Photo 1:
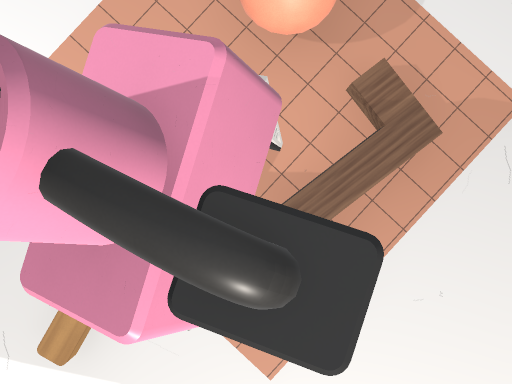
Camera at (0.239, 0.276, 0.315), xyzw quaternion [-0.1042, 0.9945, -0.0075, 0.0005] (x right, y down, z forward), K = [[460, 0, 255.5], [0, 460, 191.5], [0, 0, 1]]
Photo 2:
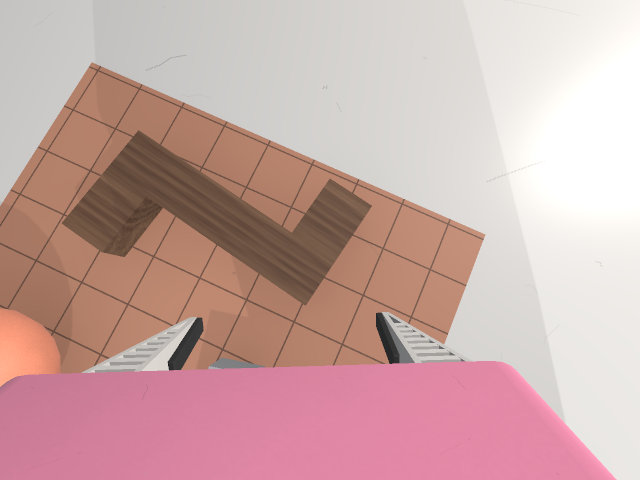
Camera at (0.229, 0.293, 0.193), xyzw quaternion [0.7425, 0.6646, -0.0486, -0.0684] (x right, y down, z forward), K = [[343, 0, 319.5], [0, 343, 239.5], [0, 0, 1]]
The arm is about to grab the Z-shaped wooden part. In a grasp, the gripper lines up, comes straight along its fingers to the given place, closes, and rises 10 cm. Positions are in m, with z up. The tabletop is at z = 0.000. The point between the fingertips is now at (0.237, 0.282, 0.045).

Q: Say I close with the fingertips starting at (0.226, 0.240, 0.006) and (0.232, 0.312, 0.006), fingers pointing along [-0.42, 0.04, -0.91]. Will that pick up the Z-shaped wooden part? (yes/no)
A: no
